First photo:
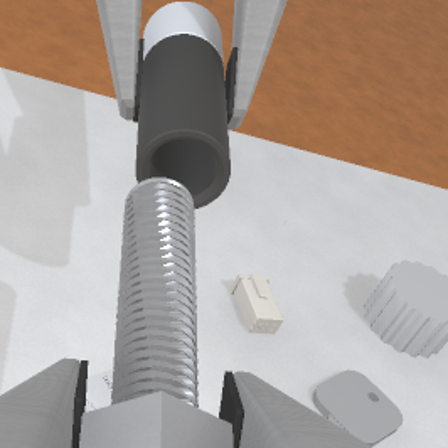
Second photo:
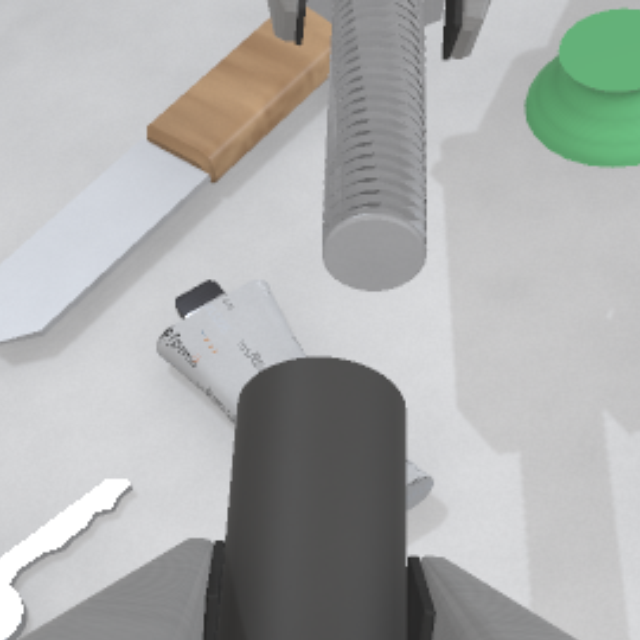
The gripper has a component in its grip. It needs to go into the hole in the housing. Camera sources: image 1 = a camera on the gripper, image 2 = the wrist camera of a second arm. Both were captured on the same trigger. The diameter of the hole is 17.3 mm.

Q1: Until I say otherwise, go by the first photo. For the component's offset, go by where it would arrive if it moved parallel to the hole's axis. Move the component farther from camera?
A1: Yes
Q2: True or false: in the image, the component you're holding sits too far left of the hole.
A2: True
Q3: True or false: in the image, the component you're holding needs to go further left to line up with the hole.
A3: False
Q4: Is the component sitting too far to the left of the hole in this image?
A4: Yes
